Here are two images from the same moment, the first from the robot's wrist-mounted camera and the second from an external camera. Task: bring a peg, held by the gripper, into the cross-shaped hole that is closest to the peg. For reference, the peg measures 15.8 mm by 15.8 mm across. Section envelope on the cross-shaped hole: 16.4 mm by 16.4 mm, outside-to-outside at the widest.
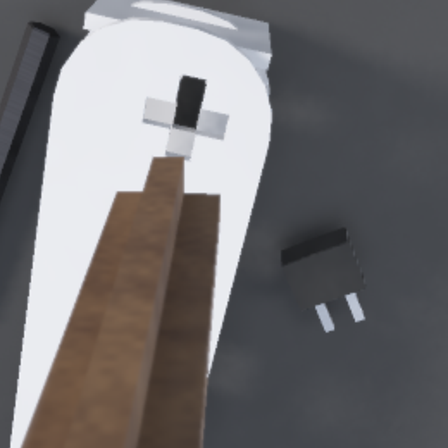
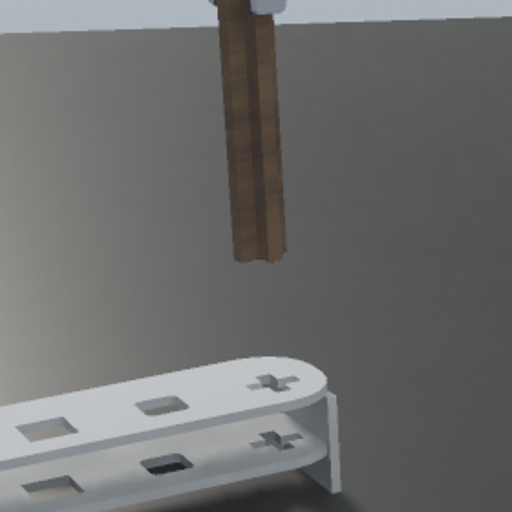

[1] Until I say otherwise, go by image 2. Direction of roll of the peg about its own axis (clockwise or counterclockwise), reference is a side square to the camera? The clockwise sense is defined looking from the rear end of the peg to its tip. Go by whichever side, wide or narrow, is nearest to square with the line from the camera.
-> Counterclockwise

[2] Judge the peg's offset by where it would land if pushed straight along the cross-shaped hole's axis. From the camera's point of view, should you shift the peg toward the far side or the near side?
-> The far side

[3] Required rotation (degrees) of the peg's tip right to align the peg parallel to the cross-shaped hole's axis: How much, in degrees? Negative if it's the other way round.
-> 0

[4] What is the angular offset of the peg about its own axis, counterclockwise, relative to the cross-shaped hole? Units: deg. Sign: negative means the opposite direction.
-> 11

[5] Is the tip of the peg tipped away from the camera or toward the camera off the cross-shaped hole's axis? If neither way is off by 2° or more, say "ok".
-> ok
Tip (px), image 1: (168, 205)
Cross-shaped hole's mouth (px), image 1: (185, 118)
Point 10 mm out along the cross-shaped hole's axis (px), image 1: (182, 134)
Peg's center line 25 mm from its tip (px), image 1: (152, 279)
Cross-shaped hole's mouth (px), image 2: (273, 383)
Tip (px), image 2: (260, 256)
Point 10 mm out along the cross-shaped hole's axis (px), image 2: (271, 351)
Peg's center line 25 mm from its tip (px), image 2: (255, 173)
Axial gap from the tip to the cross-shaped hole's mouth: 40.2 mm
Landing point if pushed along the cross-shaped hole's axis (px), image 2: (268, 384)
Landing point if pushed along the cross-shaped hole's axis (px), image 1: (185, 127)
